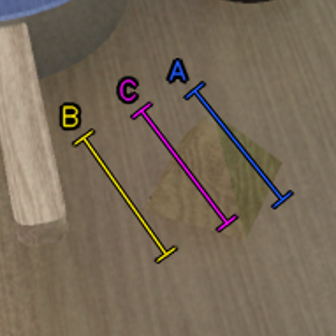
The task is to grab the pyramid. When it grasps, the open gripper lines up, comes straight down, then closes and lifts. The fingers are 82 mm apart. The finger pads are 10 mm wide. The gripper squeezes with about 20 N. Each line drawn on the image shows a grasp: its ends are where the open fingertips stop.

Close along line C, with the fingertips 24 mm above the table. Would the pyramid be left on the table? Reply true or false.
true
